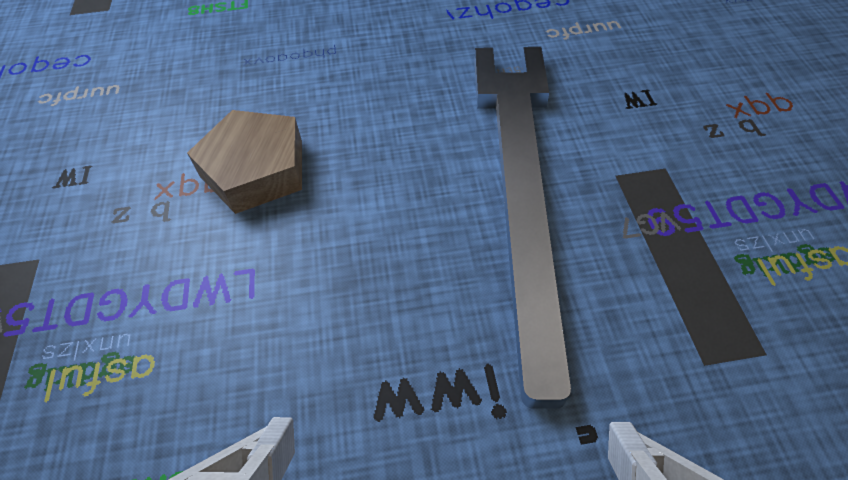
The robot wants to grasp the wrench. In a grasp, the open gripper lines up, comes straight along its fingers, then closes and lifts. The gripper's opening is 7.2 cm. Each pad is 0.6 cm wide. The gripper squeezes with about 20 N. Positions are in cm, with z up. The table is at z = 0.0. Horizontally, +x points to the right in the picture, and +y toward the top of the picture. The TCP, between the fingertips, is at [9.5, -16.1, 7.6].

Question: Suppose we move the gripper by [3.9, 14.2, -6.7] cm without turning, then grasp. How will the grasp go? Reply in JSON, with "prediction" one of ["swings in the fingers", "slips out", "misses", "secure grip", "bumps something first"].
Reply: {"prediction": "secure grip"}

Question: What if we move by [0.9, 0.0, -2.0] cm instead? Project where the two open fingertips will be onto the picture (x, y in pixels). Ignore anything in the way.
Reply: [345, 458] and [624, 463]

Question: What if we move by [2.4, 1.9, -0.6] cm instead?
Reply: [402, 366] and [686, 369]

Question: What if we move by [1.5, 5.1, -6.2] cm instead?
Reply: [388, 344] and [584, 346]

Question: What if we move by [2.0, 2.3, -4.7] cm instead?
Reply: [396, 404] and [623, 407]

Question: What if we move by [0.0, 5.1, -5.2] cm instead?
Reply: [345, 333] and [548, 335]

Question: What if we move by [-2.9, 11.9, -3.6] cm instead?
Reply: [281, 165] and [459, 164]
